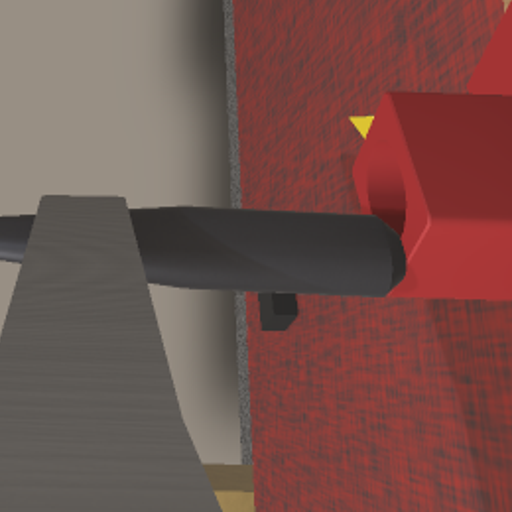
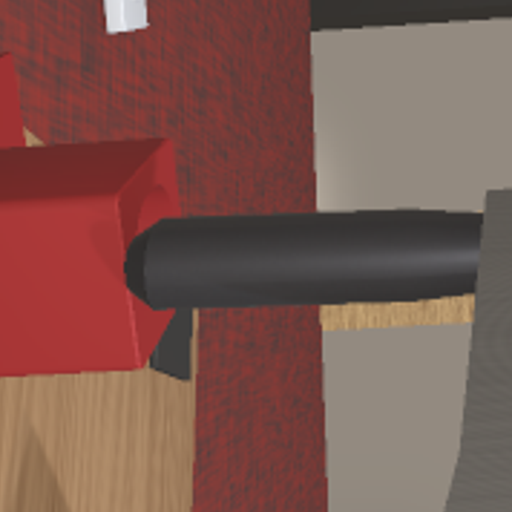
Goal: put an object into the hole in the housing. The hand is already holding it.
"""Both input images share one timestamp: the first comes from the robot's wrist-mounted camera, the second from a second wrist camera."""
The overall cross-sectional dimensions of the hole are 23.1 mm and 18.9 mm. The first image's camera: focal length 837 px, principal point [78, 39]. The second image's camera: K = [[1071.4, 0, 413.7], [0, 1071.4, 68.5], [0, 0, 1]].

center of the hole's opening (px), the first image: [385, 192]
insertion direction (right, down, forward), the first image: [1.00, 0.03, 0.01]
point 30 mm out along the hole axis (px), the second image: [336, 235]
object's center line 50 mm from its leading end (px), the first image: [147, 244]
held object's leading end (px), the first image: [397, 256]
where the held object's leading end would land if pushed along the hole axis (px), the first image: [398, 256]
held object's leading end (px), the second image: [134, 263]
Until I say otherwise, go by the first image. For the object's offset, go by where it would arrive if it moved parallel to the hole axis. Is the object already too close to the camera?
Yes
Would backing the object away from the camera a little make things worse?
No
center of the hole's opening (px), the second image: [157, 245]
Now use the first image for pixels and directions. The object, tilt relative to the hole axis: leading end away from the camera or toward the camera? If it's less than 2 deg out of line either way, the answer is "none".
none
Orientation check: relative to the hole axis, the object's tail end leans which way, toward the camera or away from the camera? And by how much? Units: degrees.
toward, 1.2 deg
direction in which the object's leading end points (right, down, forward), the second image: [-1.00, 0.04, 0.04]
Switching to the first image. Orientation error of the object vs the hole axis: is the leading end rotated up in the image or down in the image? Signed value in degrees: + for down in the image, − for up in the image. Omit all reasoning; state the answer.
0.9
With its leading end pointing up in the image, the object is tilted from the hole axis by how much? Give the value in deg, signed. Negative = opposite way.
-0.9
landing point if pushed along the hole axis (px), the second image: [132, 264]
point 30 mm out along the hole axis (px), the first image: [242, 188]
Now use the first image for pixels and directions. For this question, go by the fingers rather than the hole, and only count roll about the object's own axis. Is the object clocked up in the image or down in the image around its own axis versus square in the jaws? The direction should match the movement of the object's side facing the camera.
down
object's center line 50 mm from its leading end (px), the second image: [459, 253]
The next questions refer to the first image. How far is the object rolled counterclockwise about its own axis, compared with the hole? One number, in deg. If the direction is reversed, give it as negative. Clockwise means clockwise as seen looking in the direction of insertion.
0.7
